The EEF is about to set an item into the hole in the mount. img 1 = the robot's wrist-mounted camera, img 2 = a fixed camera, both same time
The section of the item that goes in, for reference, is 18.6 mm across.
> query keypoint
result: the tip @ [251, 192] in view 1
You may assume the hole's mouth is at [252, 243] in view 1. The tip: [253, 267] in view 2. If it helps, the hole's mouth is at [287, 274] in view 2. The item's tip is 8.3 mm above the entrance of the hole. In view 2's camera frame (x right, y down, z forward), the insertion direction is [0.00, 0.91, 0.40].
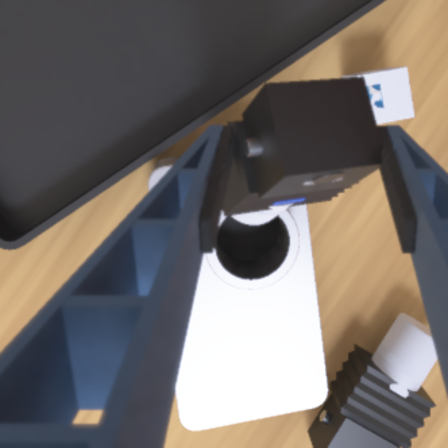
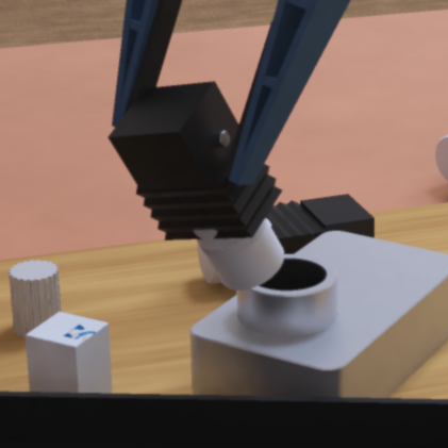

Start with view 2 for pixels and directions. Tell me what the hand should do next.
Tilt the item's tail end 24 degrees to the right and 13 degrees further from the camera, pivoting on its tip. Shift the item 9 mm to the right and 14 mm further from the camera. Then slide it straight in.
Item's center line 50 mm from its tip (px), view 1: [318, 131]
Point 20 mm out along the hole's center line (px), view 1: [260, 262]
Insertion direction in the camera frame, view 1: [-0.16, -0.07, 0.98]
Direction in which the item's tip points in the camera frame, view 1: [-0.34, 0.35, 0.87]
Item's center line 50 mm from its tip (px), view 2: [169, 123]
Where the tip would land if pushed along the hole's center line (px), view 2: [254, 295]
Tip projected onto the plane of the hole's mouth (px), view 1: [248, 187]
